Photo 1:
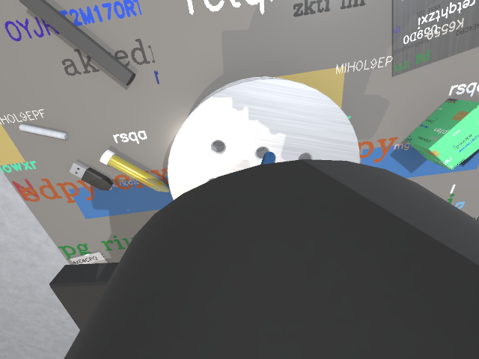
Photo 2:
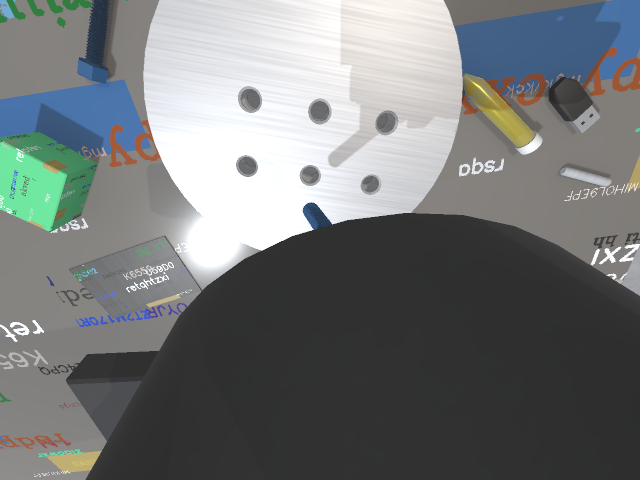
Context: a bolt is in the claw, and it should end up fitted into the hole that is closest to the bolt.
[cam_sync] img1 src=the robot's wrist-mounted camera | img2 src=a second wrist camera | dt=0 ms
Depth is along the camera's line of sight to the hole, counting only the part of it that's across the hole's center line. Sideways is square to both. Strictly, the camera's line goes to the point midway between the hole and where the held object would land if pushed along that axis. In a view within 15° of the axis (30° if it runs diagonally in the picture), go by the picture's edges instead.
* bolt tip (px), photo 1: (269,157)
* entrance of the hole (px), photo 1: (262,153)
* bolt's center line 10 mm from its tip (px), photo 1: (268,163)
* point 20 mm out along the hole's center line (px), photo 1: (266,163)
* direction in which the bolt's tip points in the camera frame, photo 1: [0.23, -0.45, 0.86]
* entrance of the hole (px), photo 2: (310,175)
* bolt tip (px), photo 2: (310,209)
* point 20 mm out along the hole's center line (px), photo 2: (310,186)
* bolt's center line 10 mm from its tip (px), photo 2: (316,217)
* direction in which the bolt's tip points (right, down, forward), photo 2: [-0.28, -0.45, 0.85]
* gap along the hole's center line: 28.9 mm
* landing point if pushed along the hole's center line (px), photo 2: (310,190)
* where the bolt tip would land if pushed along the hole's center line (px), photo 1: (263,142)
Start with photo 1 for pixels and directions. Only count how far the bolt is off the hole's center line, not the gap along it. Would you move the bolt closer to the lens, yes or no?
No
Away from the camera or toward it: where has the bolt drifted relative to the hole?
Toward it
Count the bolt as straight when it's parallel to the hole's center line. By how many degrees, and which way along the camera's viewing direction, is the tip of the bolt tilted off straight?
6° away from the camera
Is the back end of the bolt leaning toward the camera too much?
Yes
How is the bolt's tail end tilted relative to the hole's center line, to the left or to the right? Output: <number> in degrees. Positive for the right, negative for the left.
-13
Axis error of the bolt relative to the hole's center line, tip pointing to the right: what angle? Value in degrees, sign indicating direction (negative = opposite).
13
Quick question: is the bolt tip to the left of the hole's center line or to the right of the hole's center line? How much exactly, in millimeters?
3.7 mm right
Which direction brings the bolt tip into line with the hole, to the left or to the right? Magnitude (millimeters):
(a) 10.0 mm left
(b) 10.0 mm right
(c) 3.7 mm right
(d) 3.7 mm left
d
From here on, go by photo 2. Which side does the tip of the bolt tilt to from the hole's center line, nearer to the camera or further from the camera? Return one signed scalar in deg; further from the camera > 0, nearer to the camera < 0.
-1
